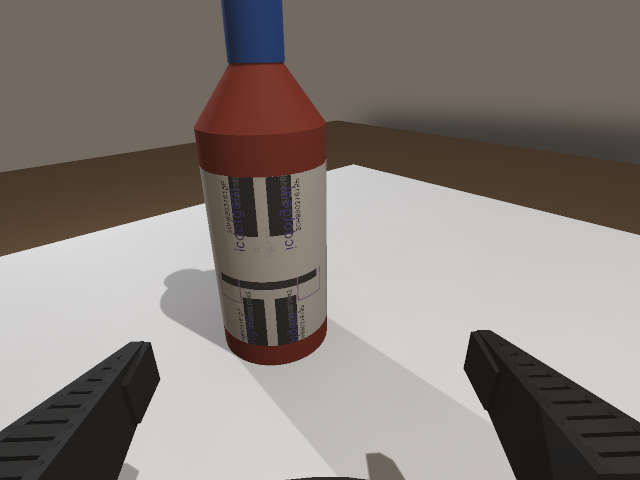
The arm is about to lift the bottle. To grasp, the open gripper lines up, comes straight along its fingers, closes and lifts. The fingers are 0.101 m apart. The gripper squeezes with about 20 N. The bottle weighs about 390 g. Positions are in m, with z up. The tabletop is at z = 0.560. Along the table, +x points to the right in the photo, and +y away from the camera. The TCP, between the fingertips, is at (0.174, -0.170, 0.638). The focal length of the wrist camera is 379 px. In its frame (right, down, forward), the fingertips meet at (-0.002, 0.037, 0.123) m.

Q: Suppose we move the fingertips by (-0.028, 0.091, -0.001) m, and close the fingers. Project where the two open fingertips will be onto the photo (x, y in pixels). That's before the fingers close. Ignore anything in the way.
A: (171, 240) and (357, 236)

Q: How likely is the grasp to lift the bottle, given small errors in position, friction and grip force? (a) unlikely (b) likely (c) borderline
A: a

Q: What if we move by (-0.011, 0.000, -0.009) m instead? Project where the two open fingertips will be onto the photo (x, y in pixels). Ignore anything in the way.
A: (129, 380) and (430, 370)

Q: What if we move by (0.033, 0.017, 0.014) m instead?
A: (261, 291) and (548, 283)

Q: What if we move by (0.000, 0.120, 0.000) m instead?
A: (233, 217) and (398, 213)

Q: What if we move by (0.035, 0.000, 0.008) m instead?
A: (261, 340) and (578, 329)

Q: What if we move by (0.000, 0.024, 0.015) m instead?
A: (173, 281) and (450, 273)

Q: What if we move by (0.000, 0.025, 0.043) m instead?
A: (159, 208) and (460, 201)

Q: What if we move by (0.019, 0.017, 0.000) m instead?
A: (227, 325) and (503, 316)

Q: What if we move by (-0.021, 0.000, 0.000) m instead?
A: (91, 360) and (402, 350)
